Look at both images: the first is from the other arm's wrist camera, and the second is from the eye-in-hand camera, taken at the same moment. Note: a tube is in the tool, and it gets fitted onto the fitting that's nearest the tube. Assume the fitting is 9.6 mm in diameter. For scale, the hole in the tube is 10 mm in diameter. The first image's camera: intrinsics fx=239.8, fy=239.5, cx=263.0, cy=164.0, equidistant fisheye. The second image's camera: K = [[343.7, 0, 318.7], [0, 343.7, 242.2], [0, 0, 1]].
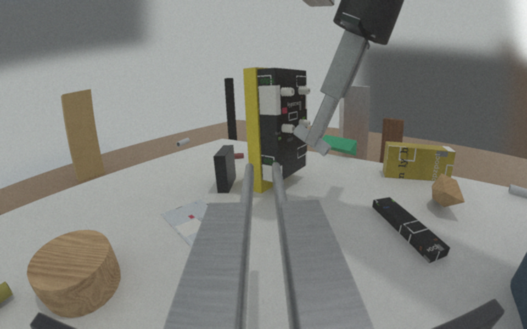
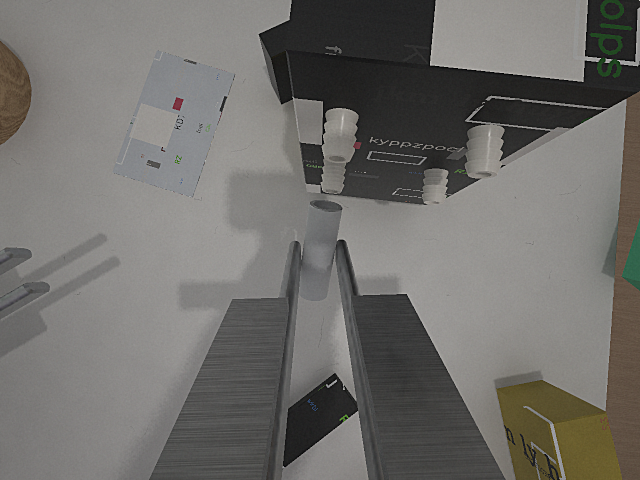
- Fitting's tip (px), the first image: (293, 128)
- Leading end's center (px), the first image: (297, 129)
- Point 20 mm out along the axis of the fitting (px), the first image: (309, 130)
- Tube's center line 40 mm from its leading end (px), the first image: (326, 150)
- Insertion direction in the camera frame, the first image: [-0.81, -0.16, 0.57]
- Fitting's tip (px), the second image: (331, 191)
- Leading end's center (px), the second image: (325, 205)
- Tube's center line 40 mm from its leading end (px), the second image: (313, 290)
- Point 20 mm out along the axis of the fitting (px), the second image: (326, 240)
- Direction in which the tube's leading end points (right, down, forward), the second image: [0.13, -0.90, -0.41]
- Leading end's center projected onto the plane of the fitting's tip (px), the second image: (327, 190)
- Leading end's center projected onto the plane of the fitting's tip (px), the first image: (292, 128)
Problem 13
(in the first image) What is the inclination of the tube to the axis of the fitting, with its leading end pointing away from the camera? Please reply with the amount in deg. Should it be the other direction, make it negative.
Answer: -4
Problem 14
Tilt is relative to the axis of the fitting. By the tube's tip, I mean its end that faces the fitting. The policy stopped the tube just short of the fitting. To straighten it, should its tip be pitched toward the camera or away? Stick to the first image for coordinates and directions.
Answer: Its tip should be pitched away from the camera.
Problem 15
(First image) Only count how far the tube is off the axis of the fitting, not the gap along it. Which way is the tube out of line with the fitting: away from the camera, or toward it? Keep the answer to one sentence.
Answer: It is out of line toward the camera.
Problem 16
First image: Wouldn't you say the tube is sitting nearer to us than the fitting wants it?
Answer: Yes
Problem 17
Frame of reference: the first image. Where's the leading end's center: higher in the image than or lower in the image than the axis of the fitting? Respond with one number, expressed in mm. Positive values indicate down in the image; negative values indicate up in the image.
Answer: -0.2
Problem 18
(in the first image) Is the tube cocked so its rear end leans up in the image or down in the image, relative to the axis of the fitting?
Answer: Down
